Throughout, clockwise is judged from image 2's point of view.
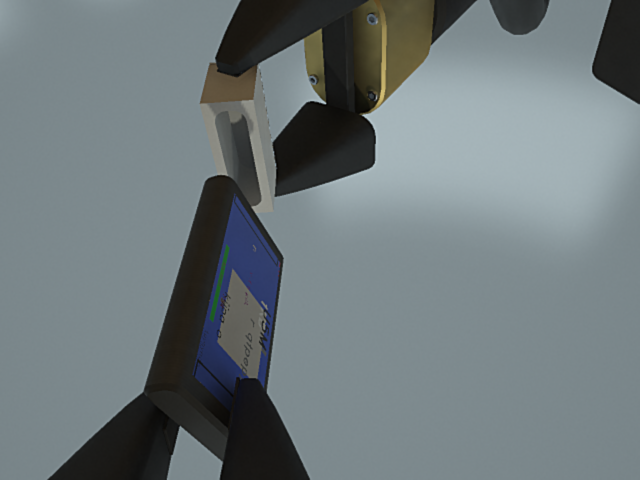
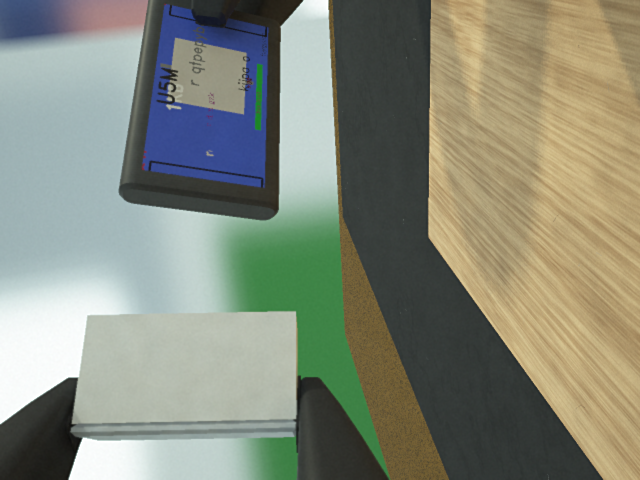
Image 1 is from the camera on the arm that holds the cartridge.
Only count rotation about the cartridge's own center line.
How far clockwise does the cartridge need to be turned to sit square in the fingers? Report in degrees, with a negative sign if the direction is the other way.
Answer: -20.1
